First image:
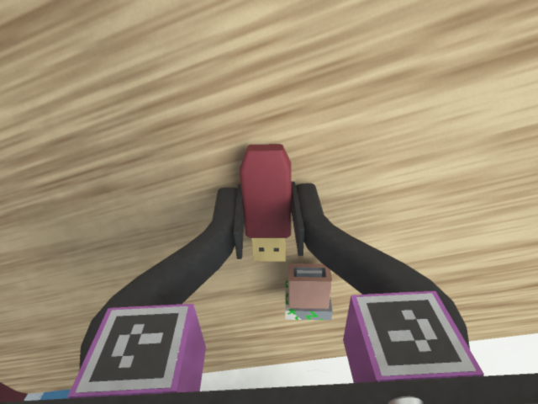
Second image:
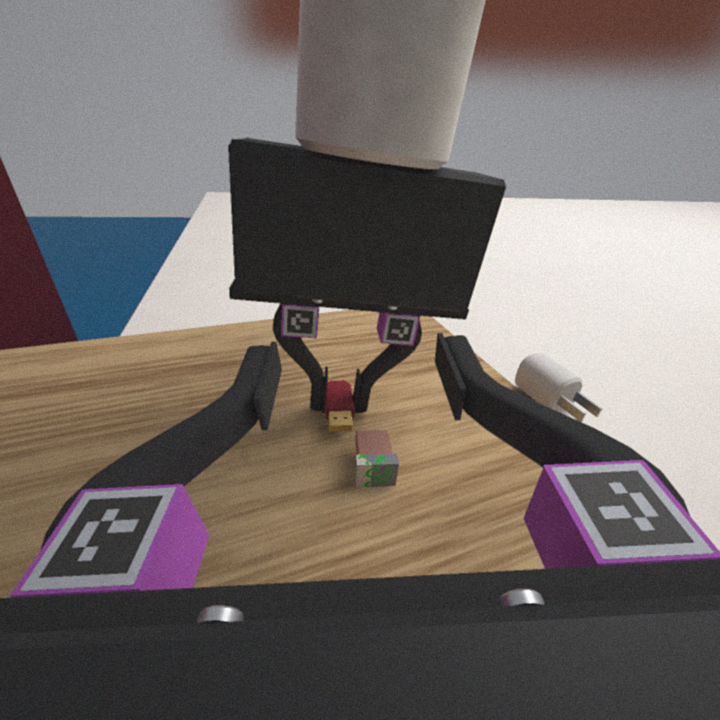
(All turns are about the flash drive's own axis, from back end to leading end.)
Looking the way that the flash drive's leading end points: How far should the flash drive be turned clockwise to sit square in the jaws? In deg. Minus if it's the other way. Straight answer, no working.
-5
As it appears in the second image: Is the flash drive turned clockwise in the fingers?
no
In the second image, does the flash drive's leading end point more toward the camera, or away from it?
toward
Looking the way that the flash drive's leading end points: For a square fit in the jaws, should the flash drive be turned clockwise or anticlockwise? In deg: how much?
5° anticlockwise
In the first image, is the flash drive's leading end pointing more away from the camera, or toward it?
away
